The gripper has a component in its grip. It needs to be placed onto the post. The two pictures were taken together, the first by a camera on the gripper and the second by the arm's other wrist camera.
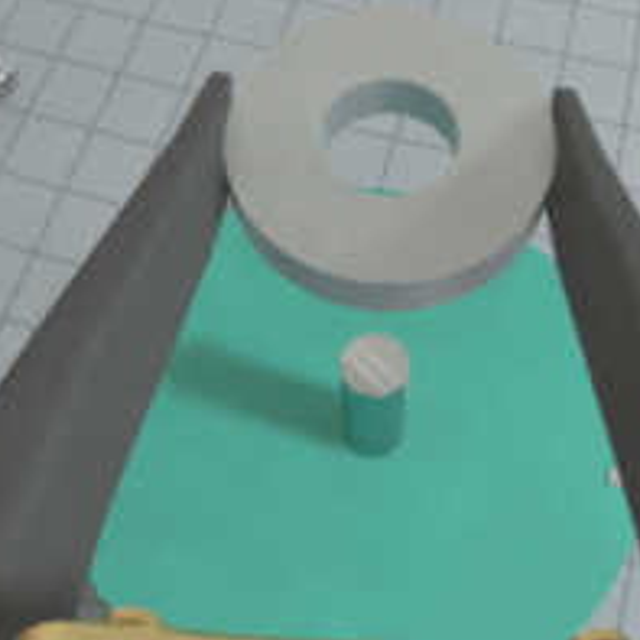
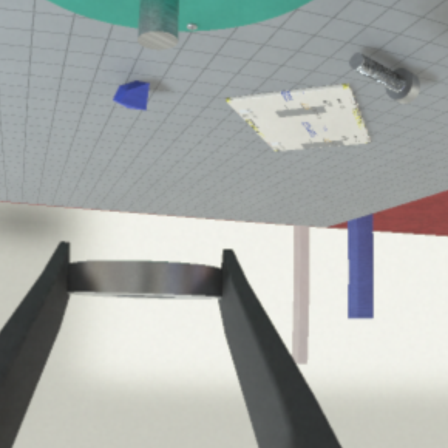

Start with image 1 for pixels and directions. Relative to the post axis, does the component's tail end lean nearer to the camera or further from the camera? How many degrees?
0°

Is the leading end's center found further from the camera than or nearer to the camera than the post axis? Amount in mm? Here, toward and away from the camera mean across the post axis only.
1.8 mm nearer

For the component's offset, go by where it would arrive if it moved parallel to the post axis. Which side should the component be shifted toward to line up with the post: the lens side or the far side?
the far side

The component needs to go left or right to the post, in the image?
Left

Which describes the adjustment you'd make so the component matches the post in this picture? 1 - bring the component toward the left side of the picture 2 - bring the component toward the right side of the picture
1
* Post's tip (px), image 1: [375, 364]
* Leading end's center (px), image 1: [389, 168]
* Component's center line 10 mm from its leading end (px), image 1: [389, 135]
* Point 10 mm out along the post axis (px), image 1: [376, 346]
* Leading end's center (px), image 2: [145, 267]
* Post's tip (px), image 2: [157, 40]
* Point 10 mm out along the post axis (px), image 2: [156, 63]
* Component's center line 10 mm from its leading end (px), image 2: [144, 296]
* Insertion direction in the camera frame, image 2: [0.04, -0.98, 0.21]
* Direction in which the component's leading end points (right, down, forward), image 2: [0.03, -0.98, 0.21]
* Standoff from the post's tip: 87.5 mm
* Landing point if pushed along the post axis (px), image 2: [155, 38]
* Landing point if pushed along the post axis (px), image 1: [379, 371]

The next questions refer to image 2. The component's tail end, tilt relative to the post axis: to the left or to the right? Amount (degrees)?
1° right

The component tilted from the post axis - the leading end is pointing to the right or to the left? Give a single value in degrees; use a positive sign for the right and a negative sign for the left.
-1
